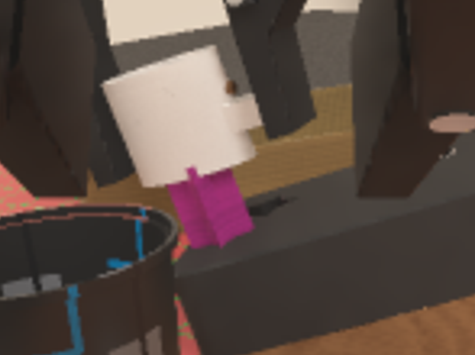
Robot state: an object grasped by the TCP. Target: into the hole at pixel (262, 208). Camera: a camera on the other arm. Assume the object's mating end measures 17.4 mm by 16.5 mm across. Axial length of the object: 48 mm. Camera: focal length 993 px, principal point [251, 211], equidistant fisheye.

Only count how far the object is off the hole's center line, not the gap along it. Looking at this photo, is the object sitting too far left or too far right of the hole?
It's sitting too far left.
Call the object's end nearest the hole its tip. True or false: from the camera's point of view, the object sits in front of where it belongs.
True
